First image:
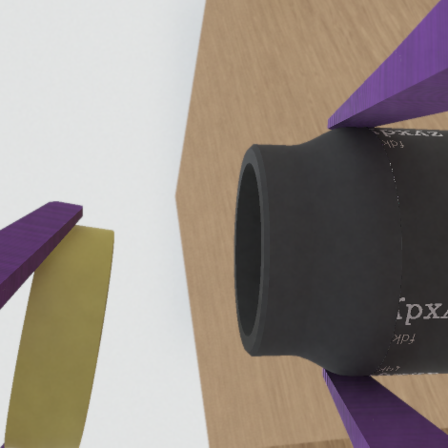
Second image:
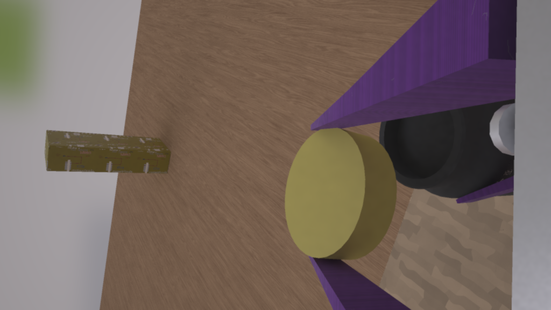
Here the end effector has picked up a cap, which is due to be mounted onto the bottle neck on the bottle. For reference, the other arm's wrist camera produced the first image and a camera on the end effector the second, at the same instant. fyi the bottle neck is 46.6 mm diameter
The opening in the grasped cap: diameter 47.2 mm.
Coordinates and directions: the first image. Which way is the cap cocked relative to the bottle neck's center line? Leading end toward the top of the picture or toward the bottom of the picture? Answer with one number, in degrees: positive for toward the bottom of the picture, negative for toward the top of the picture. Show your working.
Leading end at x=95, y=336
10 mm back along its center line: x=50, y=331
If it were straight, that would be at x=50, y=337
The difference has a component of 5.9 px toward the top of the picture
At about 4.49 px/mm, that's 5.9 / 4.49 = 1.3 mm
Its tail end leans asin(1.3 / 10) = 7° that way, so its leading end points toward the bottom of the picture
=> 7

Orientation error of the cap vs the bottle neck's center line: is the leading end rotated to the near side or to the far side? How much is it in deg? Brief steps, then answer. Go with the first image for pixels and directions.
Leading end at x=95, y=336
10 mm back along its center line: x=50, y=331
If it were straight, that would be at x=50, y=337
The difference has a component of 0.6 px to the near side
At about 0.62 px/mm, that's 0.6 / 0.62 = 1.0 mm
Its tail end leans asin(1.0 / 10) = 6° that way, so its leading end points to the far side
=> far side, 6°

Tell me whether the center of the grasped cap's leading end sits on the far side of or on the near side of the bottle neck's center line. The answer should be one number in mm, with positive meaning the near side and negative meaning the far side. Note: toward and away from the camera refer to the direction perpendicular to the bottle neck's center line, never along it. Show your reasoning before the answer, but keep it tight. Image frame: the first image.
The first image: leading end at x=95, y=336, bottle neck at x=246, y=248
The second image: leading end at x=349, y=195, bottle neck at x=415, y=135
Let g be the gap along the axis, d the offset away from the first image's camera, and s the offset downward in the first image
s ≈ 19.4 mm
In the first image it looks 34.9 mm out along the axis: 0.99 g + 0.15 d - 0.01 s = 34.9
In the second image it looks 25.7 mm across the axis (down is positive): 0.61 d + 0.79 s = 25.7
Solving: g = 32.9 mm, d = 17.0 mm
=> -17.0

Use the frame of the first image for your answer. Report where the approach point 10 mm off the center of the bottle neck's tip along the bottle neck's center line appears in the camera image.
x=201, y=248

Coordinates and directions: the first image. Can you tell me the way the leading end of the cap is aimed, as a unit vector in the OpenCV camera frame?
[0.95, 0.17, 0.26]

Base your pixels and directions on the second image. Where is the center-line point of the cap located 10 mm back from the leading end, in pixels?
x=329, y=192

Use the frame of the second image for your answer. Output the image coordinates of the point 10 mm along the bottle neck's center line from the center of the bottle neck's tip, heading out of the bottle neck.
x=398, y=134

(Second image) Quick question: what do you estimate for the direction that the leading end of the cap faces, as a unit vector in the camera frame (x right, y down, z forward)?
[0.86, 0.18, 0.48]

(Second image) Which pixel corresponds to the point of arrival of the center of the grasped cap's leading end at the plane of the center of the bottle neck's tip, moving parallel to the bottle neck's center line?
x=408, y=193

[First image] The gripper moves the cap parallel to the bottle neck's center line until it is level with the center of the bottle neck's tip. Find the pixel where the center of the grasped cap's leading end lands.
x=236, y=333

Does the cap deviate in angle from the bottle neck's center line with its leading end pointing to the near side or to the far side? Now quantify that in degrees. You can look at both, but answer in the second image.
far side, 1°
